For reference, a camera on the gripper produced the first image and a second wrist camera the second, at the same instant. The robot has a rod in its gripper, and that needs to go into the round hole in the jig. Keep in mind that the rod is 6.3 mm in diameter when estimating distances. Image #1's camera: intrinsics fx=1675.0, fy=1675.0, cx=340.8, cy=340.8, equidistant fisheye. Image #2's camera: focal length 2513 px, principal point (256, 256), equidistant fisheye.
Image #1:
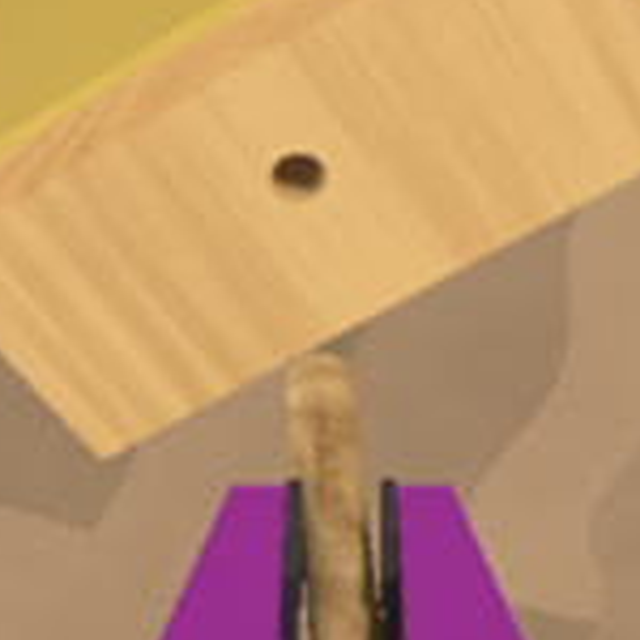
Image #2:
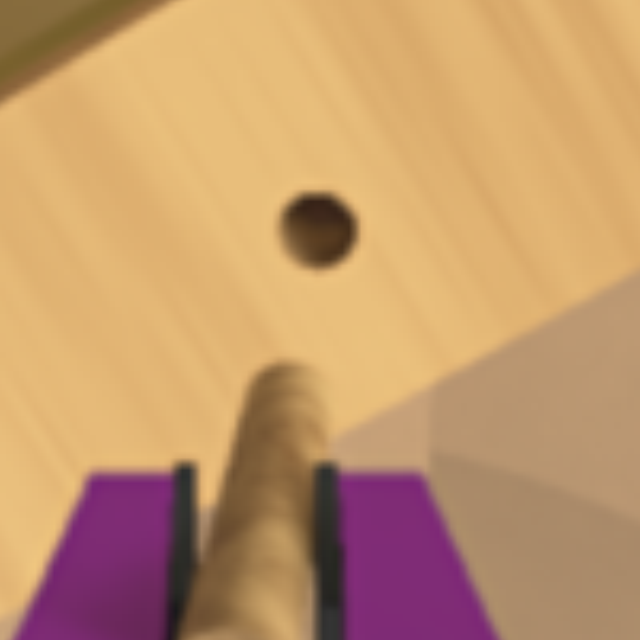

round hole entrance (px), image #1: (298, 177)
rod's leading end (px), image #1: (318, 378)
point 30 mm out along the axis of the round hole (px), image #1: (312, 322)
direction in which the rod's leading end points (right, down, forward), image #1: [-0.08, -0.61, 0.79]
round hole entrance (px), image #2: (317, 230)
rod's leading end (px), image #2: (289, 405)
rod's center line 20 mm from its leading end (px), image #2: (268, 506)
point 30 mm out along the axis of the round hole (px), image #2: (298, 341)
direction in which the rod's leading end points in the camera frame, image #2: [0.08, -0.25, 0.96]
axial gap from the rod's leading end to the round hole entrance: 41.0 mm
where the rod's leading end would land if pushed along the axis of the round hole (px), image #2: (317, 242)
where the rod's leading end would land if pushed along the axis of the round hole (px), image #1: (298, 170)
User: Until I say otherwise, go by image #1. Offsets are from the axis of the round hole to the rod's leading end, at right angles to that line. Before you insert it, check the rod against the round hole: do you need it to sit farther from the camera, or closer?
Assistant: Farther
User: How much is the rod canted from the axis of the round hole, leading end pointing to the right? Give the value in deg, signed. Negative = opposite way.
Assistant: 0
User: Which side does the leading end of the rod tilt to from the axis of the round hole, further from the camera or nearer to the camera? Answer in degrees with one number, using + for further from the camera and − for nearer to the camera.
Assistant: -1
